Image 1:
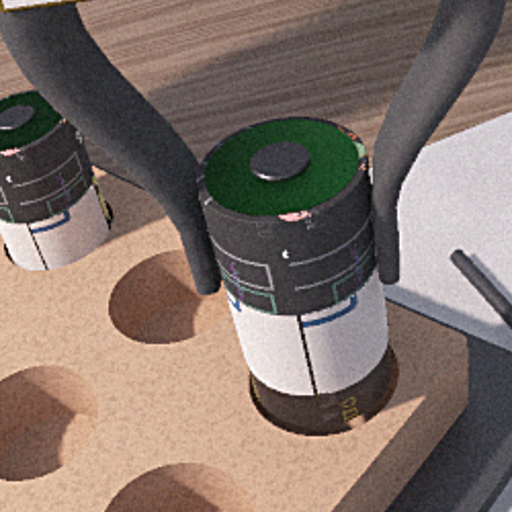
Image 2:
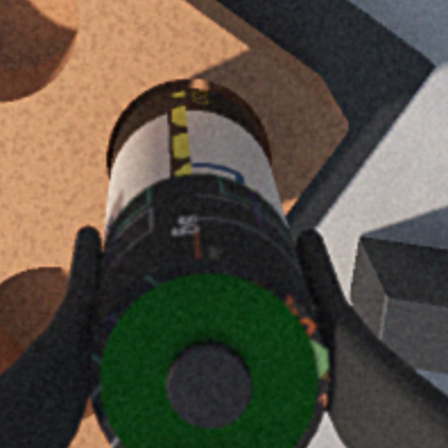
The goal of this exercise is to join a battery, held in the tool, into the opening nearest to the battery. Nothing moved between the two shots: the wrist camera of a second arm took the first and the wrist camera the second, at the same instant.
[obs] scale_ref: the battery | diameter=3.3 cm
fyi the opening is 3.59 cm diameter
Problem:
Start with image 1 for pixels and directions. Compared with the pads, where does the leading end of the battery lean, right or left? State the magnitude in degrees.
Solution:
0 degrees
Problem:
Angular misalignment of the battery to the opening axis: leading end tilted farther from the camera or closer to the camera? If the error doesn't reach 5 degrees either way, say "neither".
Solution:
neither
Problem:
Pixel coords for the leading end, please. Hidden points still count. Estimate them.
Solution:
(322, 371)
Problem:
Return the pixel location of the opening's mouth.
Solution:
(323, 374)
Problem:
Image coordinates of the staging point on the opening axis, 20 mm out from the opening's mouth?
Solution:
(311, 317)
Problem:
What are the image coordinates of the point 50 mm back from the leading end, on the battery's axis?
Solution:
(289, 209)
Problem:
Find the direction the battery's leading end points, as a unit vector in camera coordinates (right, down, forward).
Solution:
[0.09, 0.78, 0.62]
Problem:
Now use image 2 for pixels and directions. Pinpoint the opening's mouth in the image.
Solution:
(188, 160)
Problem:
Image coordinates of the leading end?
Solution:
(188, 162)
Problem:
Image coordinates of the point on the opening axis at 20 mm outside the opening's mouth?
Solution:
(193, 210)
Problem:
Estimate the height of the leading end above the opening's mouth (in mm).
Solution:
1.2 mm
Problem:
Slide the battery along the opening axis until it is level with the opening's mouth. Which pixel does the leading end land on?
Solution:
(188, 160)
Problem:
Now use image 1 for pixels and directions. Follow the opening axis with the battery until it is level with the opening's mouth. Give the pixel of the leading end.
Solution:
(323, 374)
